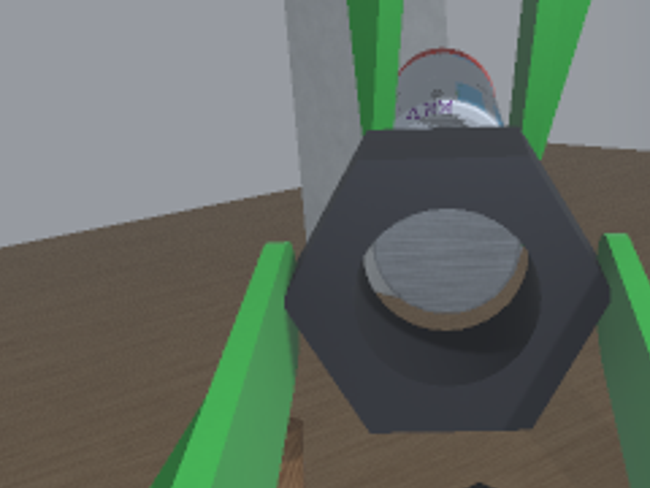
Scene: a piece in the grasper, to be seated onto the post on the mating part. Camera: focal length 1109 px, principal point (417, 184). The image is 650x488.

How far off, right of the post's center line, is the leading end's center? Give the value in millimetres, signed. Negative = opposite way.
-0.1

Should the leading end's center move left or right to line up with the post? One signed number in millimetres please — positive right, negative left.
+0.1

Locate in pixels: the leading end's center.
(445, 252)

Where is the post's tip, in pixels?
(446, 244)

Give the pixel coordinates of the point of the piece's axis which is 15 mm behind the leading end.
(446, 285)

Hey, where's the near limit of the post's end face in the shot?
(444, 176)

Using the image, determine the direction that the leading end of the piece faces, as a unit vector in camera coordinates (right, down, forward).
[0.02, -0.24, 0.97]

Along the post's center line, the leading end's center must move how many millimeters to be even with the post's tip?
3.9 mm

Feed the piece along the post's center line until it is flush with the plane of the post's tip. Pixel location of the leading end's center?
(445, 245)

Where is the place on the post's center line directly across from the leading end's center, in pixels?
(446, 252)
